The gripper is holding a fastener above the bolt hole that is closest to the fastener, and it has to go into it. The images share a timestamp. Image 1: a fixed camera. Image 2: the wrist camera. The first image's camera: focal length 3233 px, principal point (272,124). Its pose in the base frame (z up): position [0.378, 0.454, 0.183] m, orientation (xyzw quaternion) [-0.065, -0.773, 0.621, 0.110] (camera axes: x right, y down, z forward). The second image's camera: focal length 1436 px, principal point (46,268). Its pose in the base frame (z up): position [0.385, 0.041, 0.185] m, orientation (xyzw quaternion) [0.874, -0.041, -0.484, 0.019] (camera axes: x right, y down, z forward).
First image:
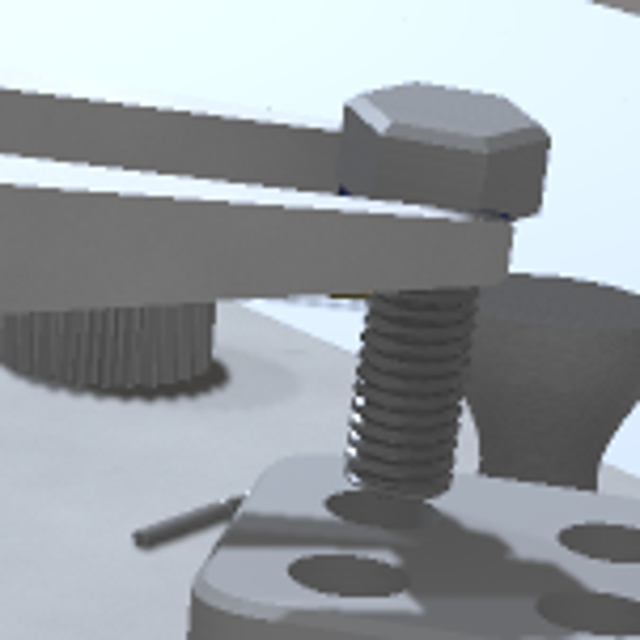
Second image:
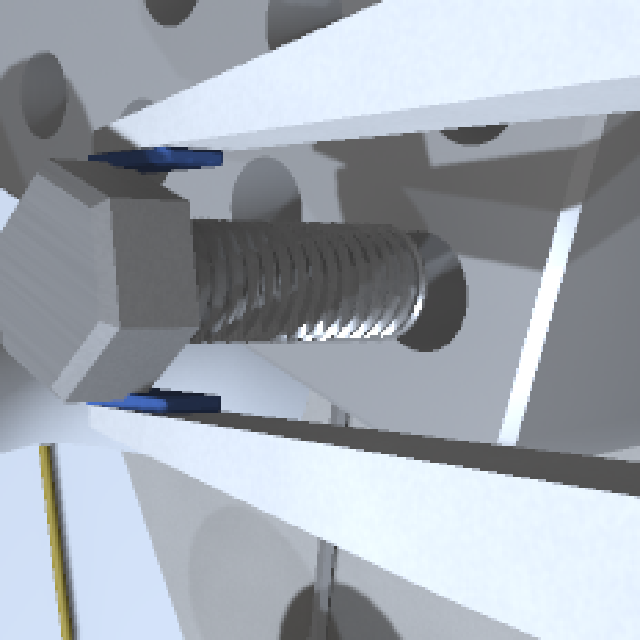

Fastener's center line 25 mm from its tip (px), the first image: (420,313)
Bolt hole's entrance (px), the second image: (420,291)
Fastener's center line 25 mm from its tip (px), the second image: (243,281)
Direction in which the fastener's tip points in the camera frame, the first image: [-0.12, 0.95, 0.28]
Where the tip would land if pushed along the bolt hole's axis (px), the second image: (412,280)
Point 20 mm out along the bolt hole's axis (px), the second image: (311,304)
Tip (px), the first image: (397,479)
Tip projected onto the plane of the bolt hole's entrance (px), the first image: (393,512)
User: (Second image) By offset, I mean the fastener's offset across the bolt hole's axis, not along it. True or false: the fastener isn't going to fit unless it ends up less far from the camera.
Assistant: True
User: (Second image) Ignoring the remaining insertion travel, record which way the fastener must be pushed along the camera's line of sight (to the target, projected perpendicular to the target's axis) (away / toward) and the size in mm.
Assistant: Toward, 1.1 mm
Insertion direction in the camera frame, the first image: [-0.09, 0.97, 0.20]
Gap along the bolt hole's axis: 4.9 mm
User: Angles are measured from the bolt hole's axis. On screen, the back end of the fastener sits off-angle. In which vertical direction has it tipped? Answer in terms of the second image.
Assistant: Up
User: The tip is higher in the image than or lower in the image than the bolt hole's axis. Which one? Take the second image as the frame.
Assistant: Higher
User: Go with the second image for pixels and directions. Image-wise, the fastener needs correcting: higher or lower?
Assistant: Lower
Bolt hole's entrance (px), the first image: (382,509)
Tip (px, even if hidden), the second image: (387,282)
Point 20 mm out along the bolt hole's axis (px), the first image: (396,373)
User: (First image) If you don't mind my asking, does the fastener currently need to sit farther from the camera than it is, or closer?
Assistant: farther
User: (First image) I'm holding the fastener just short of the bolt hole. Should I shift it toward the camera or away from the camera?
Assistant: I should shift it away from the camera.
